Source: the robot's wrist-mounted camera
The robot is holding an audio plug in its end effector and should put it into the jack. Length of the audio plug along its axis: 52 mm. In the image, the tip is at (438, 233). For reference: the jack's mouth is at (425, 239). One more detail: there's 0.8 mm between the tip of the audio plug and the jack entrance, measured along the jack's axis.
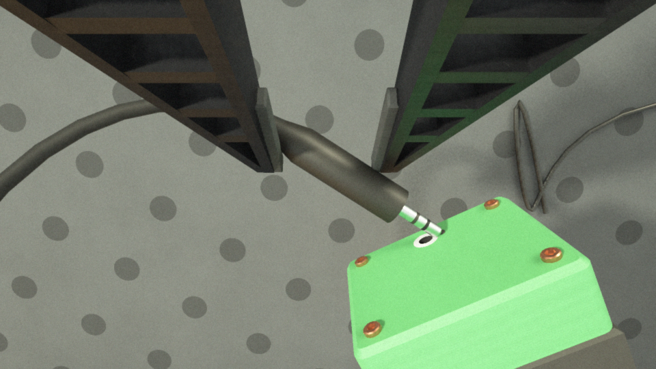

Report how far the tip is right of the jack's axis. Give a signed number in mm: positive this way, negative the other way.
+4.0
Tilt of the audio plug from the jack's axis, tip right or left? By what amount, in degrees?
Right, 31°
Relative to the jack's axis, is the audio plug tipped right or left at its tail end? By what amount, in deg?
Left, 31°
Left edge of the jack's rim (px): (418, 242)
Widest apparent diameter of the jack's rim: 15 px
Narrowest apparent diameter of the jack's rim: 7 px
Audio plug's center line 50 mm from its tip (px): (285, 134)
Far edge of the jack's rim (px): (424, 236)
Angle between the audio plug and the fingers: 72°
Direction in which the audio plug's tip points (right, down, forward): [0.84, 0.53, 0.12]
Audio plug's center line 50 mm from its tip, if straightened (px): (363, 64)
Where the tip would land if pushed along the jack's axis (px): (439, 235)
